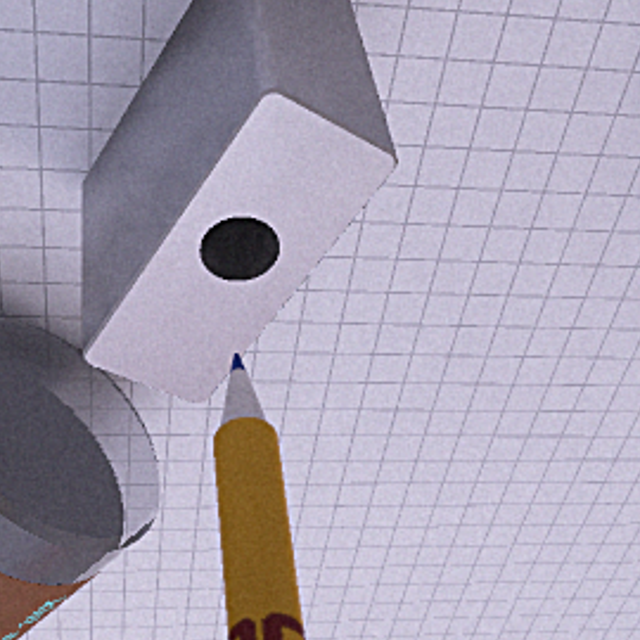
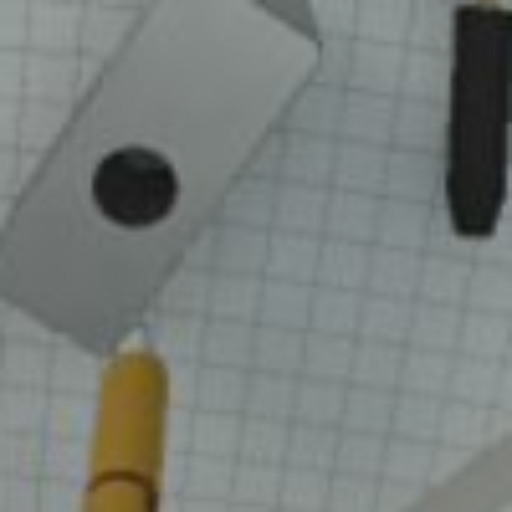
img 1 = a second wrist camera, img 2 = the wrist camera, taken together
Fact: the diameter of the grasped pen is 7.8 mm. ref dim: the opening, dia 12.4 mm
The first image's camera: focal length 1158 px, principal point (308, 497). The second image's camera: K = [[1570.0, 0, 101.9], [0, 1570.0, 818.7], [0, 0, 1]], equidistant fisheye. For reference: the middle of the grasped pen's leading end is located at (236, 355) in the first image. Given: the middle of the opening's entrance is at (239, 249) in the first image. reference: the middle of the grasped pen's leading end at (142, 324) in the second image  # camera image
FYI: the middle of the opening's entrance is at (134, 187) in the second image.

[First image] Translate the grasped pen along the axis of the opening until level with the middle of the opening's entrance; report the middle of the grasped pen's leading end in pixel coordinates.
(216, 198)
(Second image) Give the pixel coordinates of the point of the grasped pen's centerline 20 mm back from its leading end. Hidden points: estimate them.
(134, 393)
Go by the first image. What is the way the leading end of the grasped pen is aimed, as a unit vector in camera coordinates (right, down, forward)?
[-0.11, -0.71, 0.69]
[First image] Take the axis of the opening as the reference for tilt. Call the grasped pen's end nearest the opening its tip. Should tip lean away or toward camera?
toward
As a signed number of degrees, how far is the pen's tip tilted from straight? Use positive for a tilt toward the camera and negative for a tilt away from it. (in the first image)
-5°
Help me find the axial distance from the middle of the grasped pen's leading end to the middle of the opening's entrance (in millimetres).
33.4
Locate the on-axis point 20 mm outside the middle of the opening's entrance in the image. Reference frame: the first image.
(252, 338)
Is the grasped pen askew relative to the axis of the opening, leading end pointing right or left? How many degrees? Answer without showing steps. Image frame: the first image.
1 degree right
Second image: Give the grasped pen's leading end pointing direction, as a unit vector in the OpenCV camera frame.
[0.07, -0.67, 0.74]
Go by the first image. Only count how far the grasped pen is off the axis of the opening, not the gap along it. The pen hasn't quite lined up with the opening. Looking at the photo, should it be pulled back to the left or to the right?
It should be pulled back to the right.
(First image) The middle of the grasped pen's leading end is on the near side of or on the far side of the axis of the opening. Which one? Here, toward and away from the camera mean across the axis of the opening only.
Near side
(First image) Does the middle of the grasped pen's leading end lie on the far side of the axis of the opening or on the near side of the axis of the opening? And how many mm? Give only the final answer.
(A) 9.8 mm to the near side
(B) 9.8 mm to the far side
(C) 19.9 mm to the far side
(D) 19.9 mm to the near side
A
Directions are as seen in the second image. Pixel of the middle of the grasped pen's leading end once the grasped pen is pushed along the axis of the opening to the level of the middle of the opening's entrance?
(157, 250)
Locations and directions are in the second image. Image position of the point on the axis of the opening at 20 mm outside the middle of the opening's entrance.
(124, 223)
